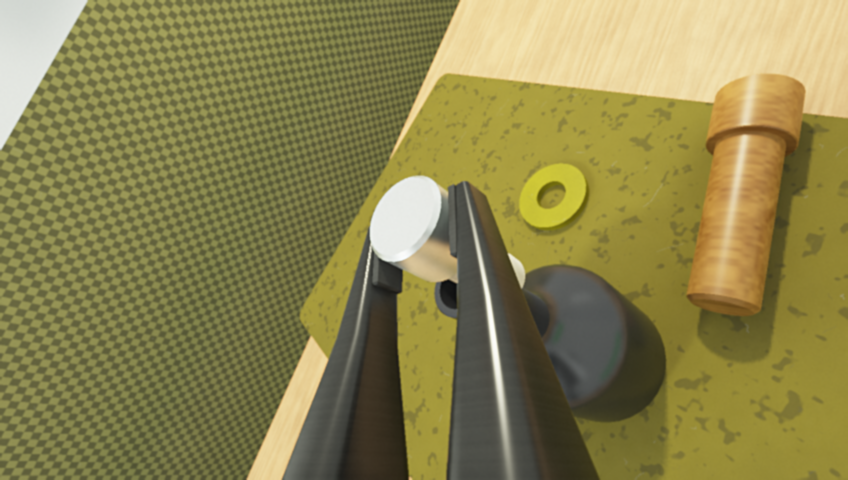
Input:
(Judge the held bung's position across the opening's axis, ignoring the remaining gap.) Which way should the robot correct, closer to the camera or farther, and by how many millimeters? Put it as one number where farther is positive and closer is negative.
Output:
+17.7 mm
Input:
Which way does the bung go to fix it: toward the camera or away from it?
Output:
Away from the camera, 17.7 mm.
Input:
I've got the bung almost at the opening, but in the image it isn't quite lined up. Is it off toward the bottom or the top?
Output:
top
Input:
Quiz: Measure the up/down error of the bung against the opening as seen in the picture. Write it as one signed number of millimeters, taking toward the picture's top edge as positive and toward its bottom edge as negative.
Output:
+8.7 mm
